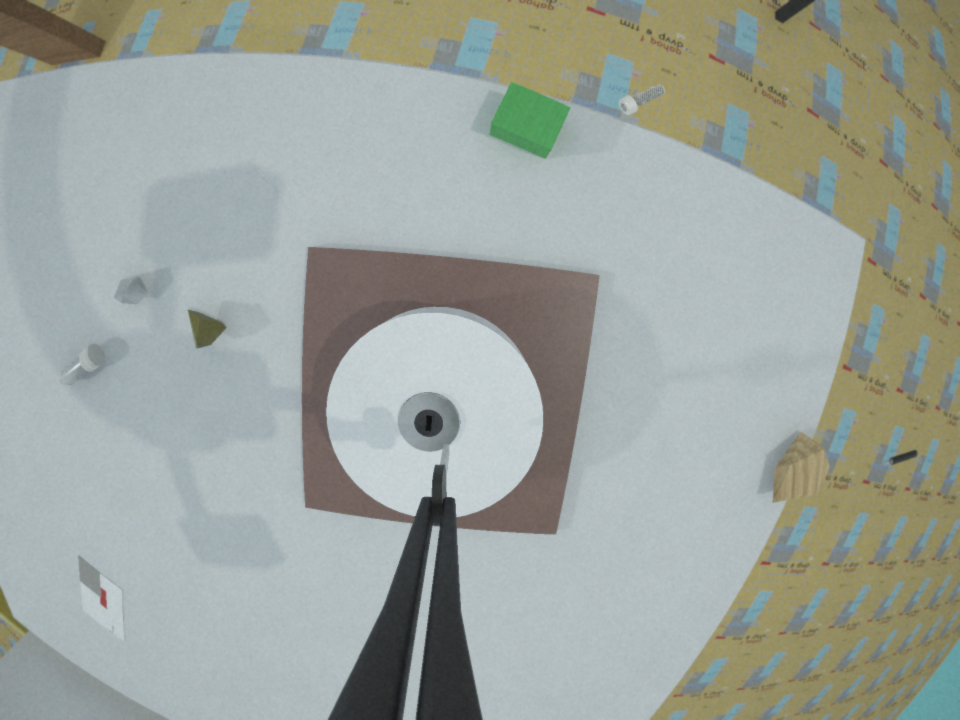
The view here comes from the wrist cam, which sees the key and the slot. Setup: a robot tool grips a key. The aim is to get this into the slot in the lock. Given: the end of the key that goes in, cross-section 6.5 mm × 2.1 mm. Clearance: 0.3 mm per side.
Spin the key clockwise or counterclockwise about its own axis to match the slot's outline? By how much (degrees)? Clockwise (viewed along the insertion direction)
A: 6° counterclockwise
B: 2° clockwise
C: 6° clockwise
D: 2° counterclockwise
C
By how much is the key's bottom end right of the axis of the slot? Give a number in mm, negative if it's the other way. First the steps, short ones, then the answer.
Tip at (446,448), slot at (428,423)
Gap along the axis ≈ 15.8 mm
Pushed straight in, it lands at (449,434)
Its miss has a component of 22.3 px right
Scale that way ≈ 2.33 px/mm
Offset = 22.3 / 2.33 = 9.6 mm
Final answer: 9.6
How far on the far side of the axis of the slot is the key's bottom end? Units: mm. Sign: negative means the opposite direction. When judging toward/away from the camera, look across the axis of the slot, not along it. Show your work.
Tip at (446,448), slot at (428,423)
Gap along the axis ≈ 15.8 mm
Pushed straight in, it lands at (449,434)
Its miss has a component of 6.7 px away from the camera
Scale that way ≈ 2.17 px/mm
Offset = 6.7 / 2.17 = 3.1 mm
Final answer: 3.1
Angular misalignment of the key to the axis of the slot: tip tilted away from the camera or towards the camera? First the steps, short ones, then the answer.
Tip at (446,448)
30 mm back along its center line: (440,487)
If it were straight, that would be at (441,483)
The difference has a component of 4.6 px away from the camera
At about 2.61 px/mm, that's 4.6 / 2.61 = 1.8 mm
Its rear end leans asin(1.8 / 30) = 3° that way, so its tip points towards the camera
Final answer: towards
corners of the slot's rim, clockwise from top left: (426,415), (432,415), (431,431), (425,430)
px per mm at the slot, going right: 2.3
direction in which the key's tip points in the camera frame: [0.00, -0.25, 0.97]
